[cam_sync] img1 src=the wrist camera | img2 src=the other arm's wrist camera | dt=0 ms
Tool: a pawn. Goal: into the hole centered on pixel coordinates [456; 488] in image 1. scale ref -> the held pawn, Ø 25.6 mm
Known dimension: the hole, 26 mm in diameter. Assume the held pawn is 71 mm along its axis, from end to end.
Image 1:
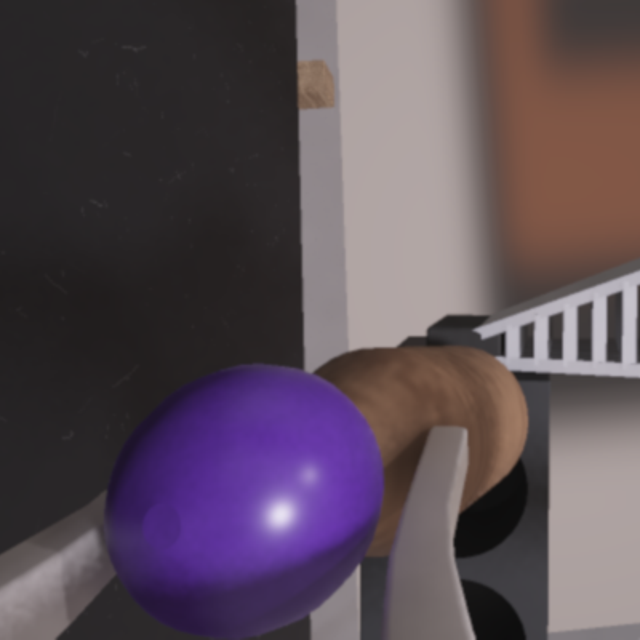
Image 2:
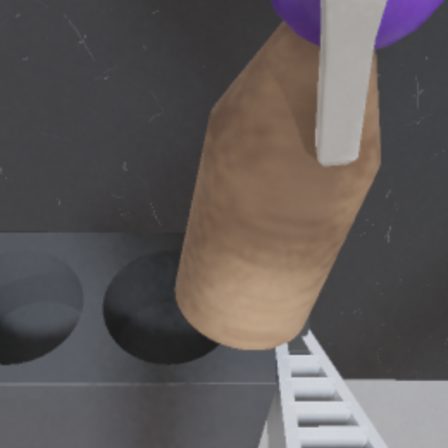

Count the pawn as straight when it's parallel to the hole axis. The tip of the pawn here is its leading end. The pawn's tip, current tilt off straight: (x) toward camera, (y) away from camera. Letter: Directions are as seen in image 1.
y
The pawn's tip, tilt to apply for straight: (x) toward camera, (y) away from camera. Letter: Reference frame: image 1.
x
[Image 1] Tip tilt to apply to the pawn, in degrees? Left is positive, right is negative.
+14°
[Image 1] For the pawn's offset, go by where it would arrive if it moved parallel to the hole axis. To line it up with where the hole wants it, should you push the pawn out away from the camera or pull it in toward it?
Push out
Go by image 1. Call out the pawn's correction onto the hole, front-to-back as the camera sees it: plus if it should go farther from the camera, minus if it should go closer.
+13 mm
